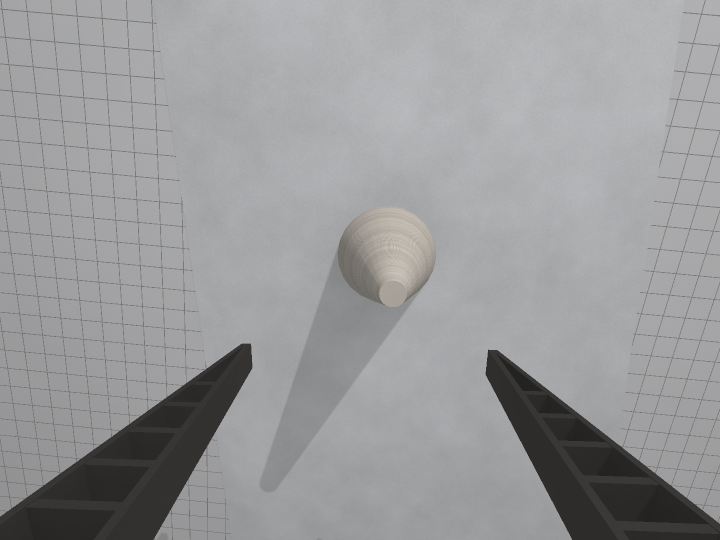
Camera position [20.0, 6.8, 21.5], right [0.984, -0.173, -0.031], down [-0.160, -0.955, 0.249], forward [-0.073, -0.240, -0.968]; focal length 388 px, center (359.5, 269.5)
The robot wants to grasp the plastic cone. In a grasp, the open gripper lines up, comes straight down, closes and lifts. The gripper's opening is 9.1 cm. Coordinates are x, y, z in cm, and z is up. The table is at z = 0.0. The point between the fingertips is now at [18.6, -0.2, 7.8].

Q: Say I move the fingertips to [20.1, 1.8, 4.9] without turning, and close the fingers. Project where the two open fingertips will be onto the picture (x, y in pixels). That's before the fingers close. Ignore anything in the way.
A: [292, 280] and [496, 284]

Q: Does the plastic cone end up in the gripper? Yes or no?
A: Yes
